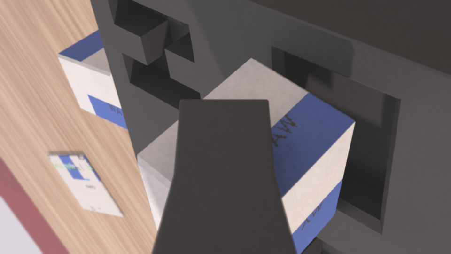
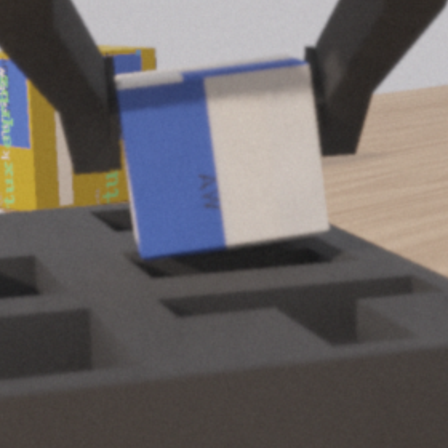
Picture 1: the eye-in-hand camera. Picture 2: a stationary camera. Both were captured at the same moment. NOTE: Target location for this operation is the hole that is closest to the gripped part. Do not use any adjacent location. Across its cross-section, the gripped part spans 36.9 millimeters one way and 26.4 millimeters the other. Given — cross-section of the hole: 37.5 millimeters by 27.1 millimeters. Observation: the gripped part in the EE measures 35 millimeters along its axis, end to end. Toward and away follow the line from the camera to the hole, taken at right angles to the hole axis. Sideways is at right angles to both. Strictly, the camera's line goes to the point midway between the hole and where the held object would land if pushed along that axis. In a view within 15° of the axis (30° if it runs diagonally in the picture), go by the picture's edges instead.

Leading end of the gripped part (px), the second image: x=230, y=237
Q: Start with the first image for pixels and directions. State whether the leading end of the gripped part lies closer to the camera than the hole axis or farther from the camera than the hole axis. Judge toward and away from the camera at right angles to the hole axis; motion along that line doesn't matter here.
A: Farther
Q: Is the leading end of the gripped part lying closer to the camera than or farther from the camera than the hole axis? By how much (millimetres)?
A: 3.2 mm farther
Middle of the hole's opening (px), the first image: x=328, y=144
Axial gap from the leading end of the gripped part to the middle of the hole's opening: 2.8 mm
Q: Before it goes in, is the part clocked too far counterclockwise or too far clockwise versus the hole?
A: clockwise
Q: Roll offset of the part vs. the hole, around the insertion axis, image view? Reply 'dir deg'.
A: cw 9
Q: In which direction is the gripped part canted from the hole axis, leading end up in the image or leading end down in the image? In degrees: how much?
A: 2° up
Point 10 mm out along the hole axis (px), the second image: x=236, y=206
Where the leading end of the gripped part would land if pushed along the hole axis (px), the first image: x=305, y=132
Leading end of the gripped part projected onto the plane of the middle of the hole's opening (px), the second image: x=231, y=251
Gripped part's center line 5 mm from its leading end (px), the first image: x=284, y=152
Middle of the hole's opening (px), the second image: x=238, y=256
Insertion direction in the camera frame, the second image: [0.02, 0.99, 0.14]
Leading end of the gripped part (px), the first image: x=298, y=139
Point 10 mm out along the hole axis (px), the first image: x=302, y=170
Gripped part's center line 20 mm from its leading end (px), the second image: x=217, y=140
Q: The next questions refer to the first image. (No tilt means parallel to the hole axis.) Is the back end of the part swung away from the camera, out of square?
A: Yes
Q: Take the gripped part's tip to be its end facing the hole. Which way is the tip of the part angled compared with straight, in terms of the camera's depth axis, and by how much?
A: Toward the camera, 5°
